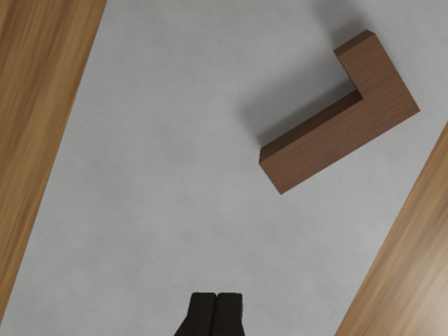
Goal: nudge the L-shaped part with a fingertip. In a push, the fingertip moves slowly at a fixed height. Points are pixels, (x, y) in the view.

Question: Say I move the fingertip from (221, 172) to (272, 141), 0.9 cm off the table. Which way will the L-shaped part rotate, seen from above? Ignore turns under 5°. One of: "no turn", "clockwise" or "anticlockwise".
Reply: no turn
